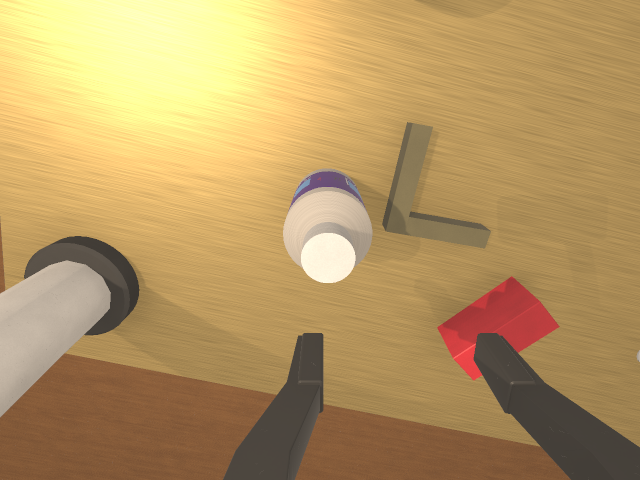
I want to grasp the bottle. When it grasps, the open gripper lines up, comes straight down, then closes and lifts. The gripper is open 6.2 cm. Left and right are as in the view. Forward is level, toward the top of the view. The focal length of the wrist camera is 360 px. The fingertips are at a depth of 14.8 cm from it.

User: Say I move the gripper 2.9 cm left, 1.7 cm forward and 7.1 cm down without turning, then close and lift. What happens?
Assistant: It's held firmly, and lifts cleanly.

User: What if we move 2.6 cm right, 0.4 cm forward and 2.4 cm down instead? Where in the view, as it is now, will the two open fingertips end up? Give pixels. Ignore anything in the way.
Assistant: [379, 308] and [512, 308]

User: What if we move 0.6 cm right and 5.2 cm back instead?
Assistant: [336, 441] and [471, 441]
